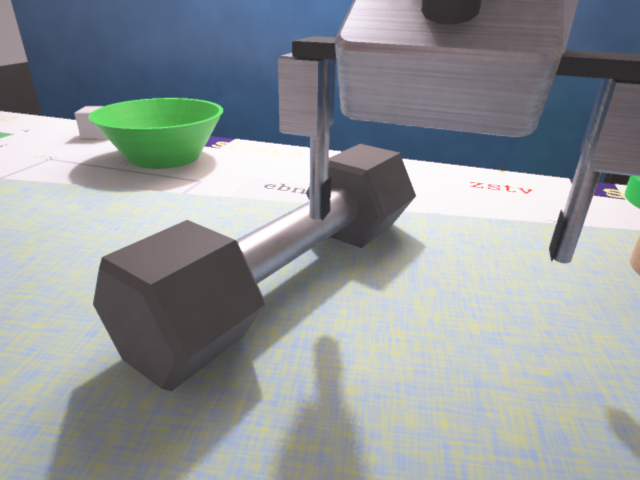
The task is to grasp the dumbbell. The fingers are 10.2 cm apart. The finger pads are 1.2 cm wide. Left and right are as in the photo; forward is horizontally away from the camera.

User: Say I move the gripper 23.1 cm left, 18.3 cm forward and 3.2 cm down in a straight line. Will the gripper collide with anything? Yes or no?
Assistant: Yes
